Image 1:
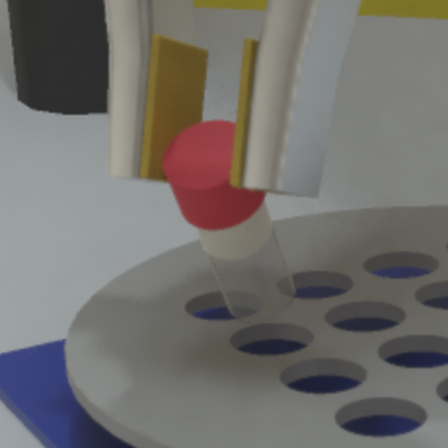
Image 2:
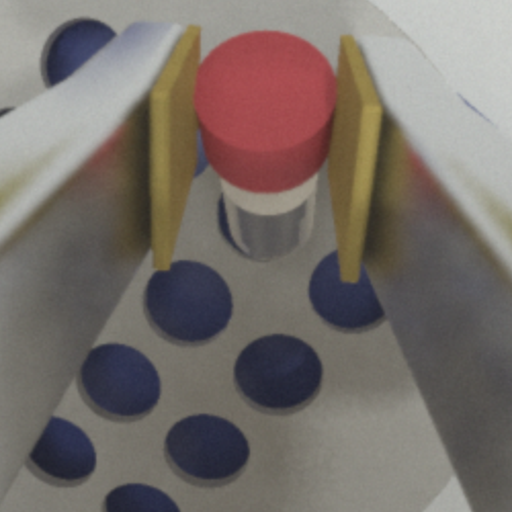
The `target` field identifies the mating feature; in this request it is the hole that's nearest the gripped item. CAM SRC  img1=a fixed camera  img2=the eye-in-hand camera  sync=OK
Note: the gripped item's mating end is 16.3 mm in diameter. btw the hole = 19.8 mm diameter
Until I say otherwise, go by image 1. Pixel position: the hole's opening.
(271, 338)

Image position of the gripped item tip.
(262, 298)

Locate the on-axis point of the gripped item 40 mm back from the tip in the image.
(217, 181)

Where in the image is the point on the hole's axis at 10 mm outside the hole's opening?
(269, 299)

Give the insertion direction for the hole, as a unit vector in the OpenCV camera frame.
[0.04, 0.88, 0.48]

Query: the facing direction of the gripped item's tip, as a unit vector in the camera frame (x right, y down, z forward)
[0.23, 0.52, 0.82]

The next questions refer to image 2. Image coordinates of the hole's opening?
(262, 216)

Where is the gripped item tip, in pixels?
(271, 223)

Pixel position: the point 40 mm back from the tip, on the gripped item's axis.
(266, 119)

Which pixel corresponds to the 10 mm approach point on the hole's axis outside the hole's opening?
(261, 223)

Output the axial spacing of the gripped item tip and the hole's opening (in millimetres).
9.9 mm

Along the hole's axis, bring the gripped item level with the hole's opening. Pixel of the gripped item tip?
(272, 216)

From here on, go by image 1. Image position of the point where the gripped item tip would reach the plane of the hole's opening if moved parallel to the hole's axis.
(264, 337)

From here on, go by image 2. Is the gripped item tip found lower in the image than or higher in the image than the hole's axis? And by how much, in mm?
lower, 0.1 mm

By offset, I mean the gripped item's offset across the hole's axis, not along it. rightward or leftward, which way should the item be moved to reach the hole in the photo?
leftward

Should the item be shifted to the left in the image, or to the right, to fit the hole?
It should be shifted to the left.

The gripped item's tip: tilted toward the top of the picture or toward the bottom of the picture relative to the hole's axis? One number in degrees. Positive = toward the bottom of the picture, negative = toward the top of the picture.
30

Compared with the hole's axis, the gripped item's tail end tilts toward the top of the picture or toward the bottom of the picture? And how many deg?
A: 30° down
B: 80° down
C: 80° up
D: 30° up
D

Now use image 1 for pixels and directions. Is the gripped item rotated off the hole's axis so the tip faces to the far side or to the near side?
far side

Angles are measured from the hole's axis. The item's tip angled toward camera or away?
away

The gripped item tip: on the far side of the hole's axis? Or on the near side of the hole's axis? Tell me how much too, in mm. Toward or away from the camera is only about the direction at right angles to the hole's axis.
far side, 0.9 mm

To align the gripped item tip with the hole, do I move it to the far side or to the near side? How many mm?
near side, 0.9 mm
